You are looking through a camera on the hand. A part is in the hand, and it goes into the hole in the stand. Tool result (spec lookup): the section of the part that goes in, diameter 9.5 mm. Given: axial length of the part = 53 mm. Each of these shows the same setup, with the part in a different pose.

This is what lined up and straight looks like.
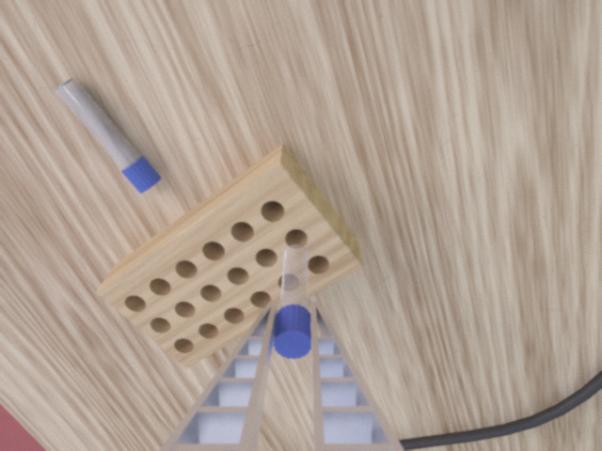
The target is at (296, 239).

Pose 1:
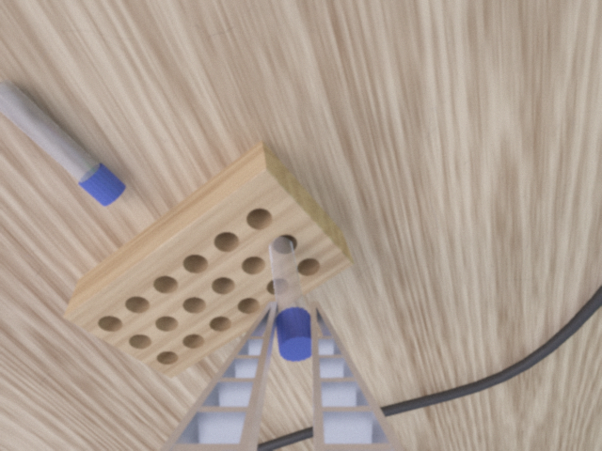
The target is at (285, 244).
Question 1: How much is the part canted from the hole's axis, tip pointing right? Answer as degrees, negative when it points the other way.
0.0

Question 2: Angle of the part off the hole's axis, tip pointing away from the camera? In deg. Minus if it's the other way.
0.0

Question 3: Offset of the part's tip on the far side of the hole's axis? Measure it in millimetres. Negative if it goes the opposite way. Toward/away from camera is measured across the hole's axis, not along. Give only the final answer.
0
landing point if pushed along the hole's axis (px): (280, 244)
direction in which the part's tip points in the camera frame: [-0.14, -0.58, 0.81]

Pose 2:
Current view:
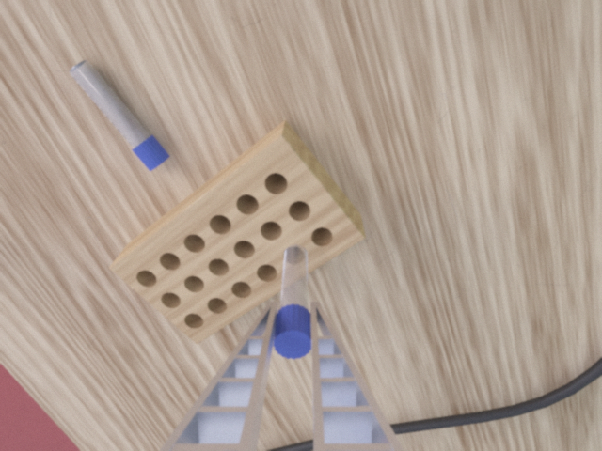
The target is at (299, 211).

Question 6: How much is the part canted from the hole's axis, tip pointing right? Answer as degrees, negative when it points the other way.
-1.4

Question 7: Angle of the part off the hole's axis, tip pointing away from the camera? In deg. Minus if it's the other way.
-0.8

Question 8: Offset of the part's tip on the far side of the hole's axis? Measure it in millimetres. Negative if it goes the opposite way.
8
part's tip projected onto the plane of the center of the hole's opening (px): (297, 227)
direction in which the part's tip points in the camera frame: [0.01, -0.48, 0.88]

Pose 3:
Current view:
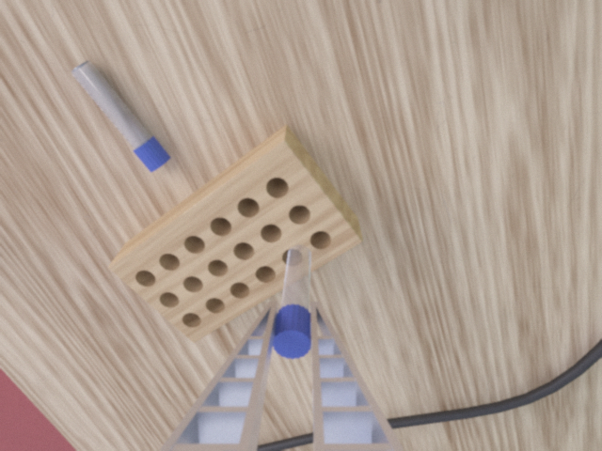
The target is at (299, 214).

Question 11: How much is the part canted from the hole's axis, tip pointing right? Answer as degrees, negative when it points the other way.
2.1

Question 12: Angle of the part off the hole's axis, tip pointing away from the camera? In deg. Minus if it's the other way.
0.1

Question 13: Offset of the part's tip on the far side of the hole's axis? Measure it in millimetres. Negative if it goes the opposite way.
5
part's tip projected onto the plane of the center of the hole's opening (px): (300, 224)
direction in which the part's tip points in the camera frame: [0.04, -0.47, 0.88]

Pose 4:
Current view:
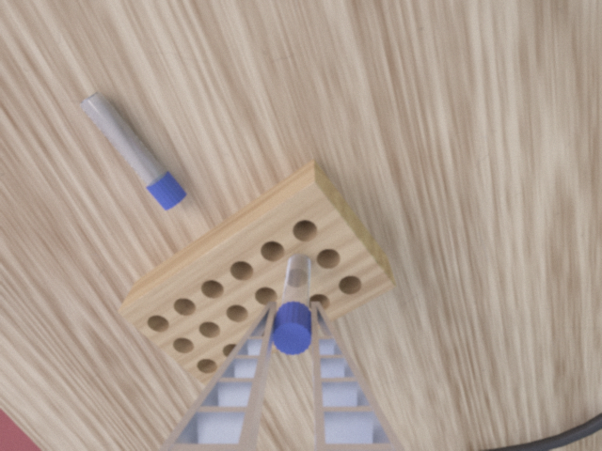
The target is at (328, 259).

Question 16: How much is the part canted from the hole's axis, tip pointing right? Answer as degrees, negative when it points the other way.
1.6

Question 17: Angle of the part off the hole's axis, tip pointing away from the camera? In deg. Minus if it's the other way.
7.4

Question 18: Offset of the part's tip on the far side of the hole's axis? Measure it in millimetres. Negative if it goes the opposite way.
0
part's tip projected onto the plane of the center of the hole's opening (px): (299, 260)
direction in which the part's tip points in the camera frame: [0.04, -0.36, 0.93]
